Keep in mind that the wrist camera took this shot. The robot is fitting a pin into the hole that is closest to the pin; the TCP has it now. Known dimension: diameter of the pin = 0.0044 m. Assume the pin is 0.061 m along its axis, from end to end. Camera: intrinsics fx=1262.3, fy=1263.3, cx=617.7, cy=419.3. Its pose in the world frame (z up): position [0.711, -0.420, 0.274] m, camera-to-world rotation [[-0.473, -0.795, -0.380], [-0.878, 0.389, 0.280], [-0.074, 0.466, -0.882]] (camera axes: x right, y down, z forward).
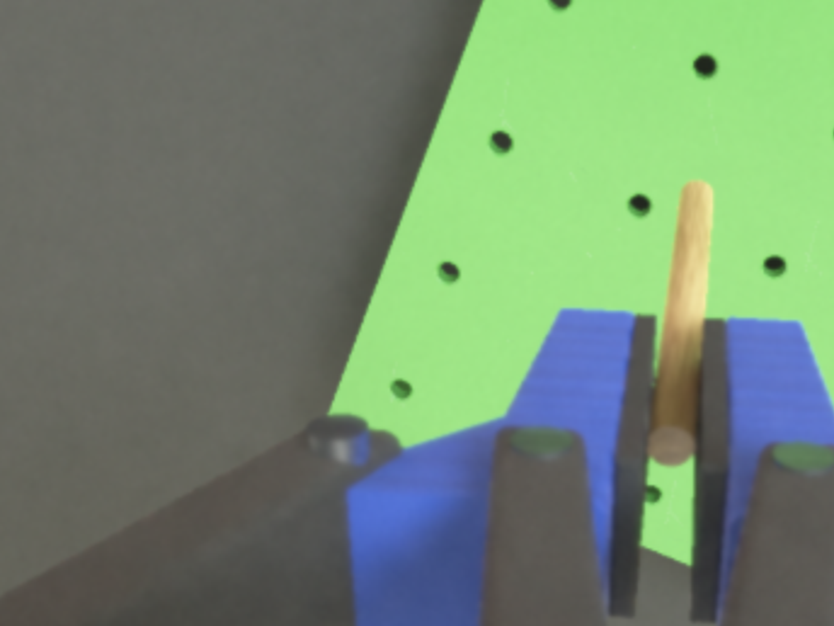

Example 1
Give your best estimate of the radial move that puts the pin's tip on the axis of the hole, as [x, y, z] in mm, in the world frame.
[-1.0, 0.6, 0.0]
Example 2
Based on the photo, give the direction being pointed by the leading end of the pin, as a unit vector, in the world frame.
[0.05, -0.05, -1.00]
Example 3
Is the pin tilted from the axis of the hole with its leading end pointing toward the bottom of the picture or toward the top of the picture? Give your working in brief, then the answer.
Leading end at (696,196)
50 mm back along its center line: (676,387)
If it were straight, that would be at (686,355)
The difference has a component of 32.6 px toward the bottom of the picture
At about 9.23 px/mm, that's 32.6 / 9.23 = 3.5 mm
Its tail end leans asin(3.5 / 50) = 4° that way, so its leading end points toward the top of the picture
So: up
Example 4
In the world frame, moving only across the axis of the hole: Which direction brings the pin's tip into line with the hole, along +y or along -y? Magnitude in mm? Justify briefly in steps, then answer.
Move right ≈ -0.1 mm, along [-0.47, -0.88, 0.00]
Move toward the bottom of the picture ≈ 1.1 mm, along [-0.88, 0.47, 0.00]
y: -0.1 × -0.88 + 1.1 × 0.47 = 0.6 mm
So: +y, 0.6 mm
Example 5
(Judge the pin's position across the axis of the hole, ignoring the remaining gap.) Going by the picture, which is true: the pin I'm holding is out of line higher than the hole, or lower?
higher
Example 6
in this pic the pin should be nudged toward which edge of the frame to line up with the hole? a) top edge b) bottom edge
b
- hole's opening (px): (704,67)
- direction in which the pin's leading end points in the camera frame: [0.09, -0.53, 0.85]
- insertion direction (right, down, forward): [0.07, -0.47, 0.88]
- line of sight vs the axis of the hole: 12 degrees
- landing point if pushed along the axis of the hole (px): (705,61)
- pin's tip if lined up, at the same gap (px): (695,204)
